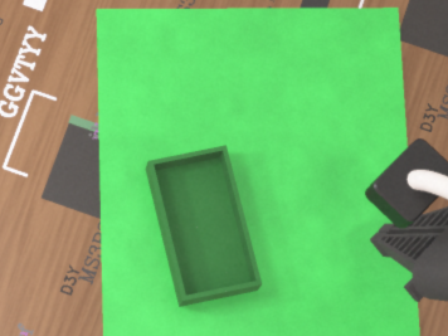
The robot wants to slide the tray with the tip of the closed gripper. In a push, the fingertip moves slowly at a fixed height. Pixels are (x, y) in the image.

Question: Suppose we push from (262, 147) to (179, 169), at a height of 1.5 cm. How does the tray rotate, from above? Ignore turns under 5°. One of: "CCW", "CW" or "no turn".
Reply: CCW
